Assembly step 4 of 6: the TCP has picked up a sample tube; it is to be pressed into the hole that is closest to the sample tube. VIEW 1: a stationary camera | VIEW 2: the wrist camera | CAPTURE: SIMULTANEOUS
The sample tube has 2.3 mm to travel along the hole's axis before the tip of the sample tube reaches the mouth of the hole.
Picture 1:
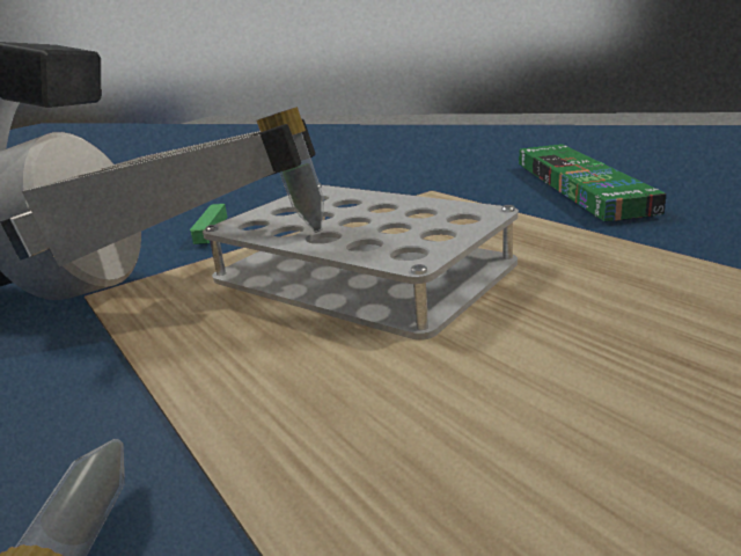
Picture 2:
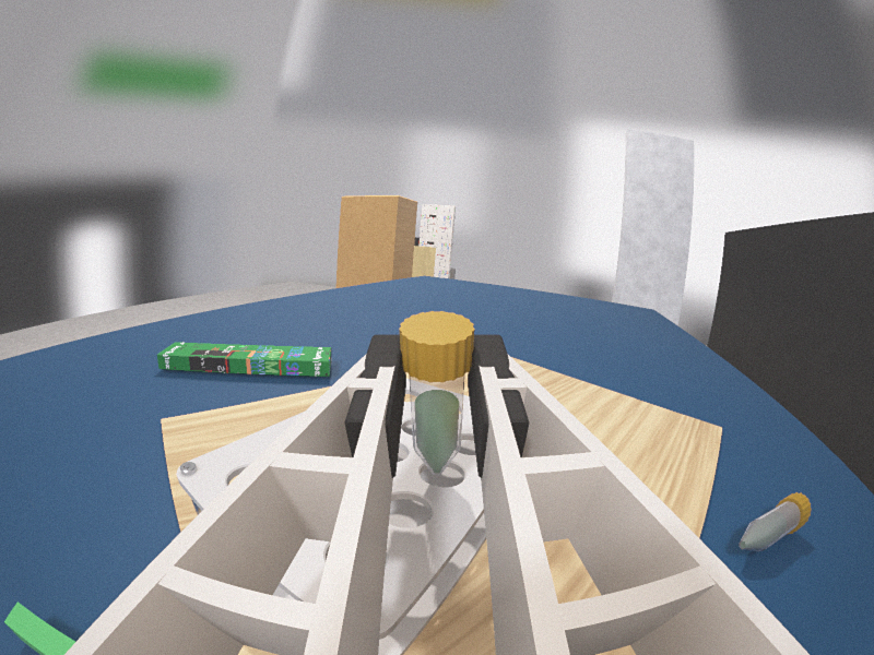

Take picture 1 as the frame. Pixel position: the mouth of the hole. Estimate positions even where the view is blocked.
[323, 237]
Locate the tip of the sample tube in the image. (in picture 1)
[318, 231]
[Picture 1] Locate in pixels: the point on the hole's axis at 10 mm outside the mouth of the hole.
[320, 216]
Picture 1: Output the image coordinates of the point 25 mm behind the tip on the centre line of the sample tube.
[300, 180]
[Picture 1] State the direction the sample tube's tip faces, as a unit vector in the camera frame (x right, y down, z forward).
[0.30, 0.91, 0.28]
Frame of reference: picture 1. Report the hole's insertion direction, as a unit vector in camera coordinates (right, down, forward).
[0.09, 0.91, 0.40]
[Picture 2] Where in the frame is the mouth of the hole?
[442, 472]
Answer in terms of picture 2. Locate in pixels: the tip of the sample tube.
[436, 471]
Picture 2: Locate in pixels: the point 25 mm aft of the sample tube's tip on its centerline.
[436, 418]
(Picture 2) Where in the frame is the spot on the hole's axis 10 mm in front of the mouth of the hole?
[445, 449]
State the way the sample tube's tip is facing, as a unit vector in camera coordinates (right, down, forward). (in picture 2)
[0.00, 0.89, 0.45]
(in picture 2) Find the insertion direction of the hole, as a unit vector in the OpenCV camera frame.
[-0.08, 0.97, 0.23]
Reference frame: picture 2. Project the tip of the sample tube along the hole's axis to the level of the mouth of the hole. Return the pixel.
[436, 476]
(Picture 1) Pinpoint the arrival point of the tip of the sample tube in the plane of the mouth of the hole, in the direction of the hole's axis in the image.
[318, 235]
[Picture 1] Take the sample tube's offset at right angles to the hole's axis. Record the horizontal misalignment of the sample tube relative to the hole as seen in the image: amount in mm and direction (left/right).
2.0 mm left
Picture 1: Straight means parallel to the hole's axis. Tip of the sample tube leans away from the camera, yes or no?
No
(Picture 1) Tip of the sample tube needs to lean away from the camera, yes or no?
Yes
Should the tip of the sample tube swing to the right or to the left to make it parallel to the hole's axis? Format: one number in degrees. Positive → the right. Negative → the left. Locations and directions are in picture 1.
-12
